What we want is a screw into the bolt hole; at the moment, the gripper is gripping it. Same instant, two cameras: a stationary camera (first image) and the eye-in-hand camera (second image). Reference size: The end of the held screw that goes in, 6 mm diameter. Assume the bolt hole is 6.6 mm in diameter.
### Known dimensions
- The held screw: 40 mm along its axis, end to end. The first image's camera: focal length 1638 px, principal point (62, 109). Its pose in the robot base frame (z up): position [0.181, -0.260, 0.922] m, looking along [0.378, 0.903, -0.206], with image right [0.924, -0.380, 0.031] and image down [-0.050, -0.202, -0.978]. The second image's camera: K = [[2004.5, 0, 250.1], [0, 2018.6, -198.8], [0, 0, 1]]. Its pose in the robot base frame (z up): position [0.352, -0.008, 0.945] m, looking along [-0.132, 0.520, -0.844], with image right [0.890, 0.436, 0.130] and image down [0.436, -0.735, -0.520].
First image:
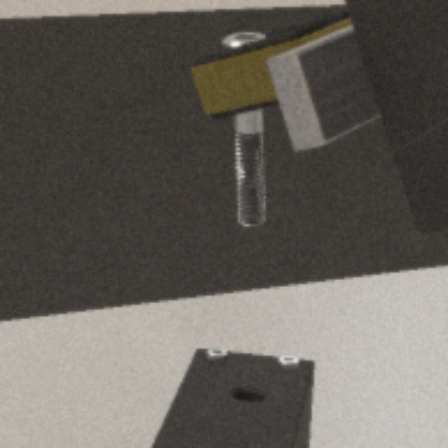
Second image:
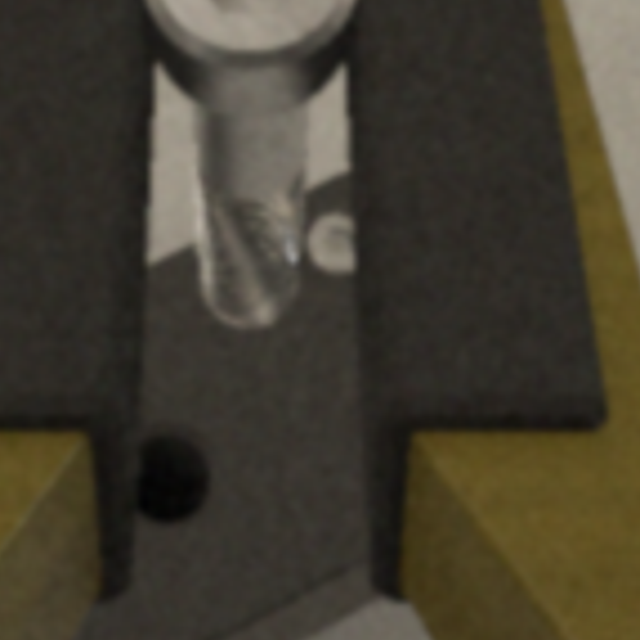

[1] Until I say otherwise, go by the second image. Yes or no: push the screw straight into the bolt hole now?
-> No. Swing the screw's tail end 7 degrees right, pivoting on its leading end. Shift the screw 1.3 mm left and 2.6 mm down in the image. Then slide it straight in.
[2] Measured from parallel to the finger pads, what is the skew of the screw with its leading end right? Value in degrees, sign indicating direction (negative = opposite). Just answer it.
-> 0
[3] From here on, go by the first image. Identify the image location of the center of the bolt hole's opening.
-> (248, 394)
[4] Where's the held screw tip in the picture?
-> (252, 221)
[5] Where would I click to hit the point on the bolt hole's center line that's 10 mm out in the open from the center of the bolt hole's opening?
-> (251, 350)
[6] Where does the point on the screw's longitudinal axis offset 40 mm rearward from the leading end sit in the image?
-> (245, 38)
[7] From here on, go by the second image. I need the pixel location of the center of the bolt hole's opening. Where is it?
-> (168, 476)
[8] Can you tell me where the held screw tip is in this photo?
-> (250, 280)
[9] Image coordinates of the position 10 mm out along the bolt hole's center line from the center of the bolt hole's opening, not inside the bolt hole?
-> (182, 442)
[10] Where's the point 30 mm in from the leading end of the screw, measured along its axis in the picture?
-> (250, 66)
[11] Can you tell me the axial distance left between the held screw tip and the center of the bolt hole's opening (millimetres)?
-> 37.7 mm
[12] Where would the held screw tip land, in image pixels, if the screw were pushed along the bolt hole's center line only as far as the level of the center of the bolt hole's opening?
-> (185, 441)
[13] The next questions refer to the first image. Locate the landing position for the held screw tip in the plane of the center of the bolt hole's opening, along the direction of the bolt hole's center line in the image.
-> (242, 389)
